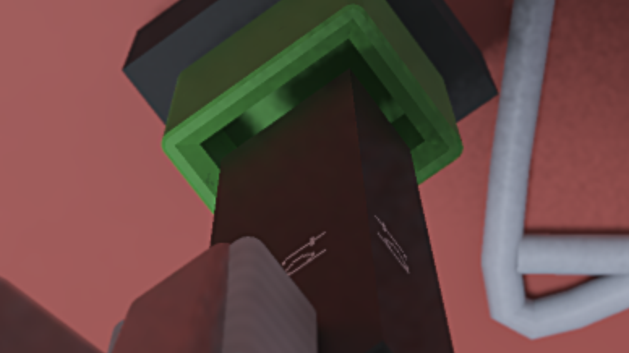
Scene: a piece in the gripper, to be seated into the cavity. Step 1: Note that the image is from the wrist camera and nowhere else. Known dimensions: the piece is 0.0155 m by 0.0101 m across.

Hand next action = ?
It's lined up and straight, so guide it straight in.

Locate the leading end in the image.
(315, 153)

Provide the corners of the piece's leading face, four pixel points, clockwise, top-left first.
(221, 158), (349, 67), (410, 148), (282, 236)

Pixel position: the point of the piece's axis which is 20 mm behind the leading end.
(318, 221)

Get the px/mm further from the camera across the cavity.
9.6

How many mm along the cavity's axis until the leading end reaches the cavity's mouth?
3 mm

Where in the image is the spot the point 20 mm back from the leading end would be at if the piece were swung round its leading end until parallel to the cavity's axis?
(317, 222)

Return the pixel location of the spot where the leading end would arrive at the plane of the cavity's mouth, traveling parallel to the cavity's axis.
(315, 143)

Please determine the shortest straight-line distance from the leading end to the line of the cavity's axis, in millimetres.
1
